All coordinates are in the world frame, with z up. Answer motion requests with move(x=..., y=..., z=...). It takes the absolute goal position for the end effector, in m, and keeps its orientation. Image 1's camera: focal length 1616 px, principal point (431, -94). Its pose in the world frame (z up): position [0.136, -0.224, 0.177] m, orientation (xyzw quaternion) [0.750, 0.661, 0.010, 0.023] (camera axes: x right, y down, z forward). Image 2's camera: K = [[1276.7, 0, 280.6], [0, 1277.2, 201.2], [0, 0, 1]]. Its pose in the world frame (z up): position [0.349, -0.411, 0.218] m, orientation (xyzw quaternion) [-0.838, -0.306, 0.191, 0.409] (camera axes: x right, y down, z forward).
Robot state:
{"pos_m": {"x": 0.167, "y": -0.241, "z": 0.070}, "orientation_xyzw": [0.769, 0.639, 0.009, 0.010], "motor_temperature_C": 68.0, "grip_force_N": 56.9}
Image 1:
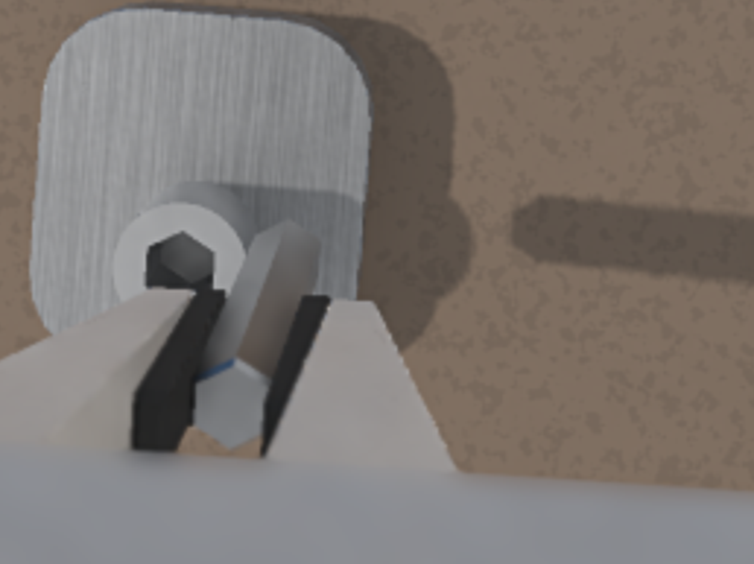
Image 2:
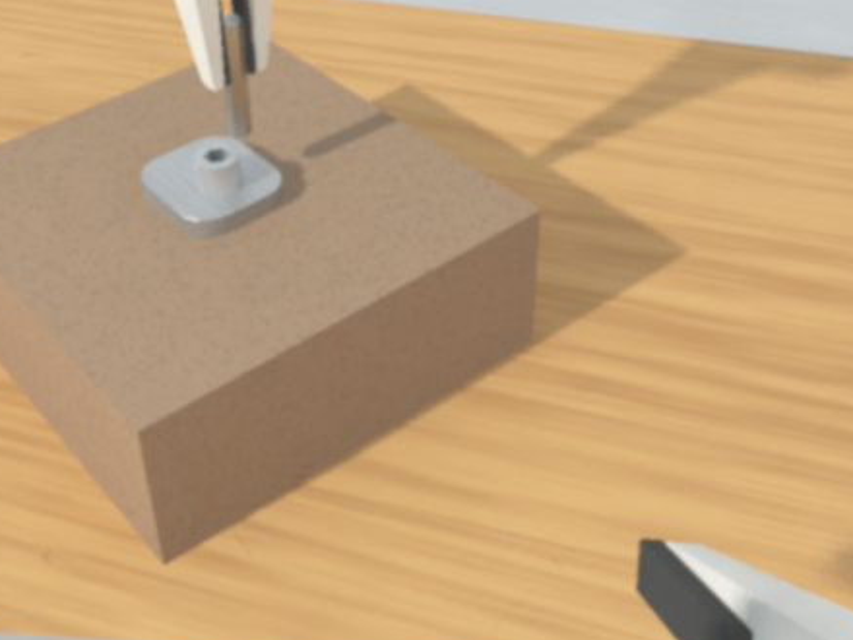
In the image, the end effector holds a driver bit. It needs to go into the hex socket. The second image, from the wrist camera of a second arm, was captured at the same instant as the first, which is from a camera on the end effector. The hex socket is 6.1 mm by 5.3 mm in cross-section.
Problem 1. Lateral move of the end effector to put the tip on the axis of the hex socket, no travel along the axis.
move(x=0.168, y=-0.250, z=0.070)
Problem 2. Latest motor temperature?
68.0 C
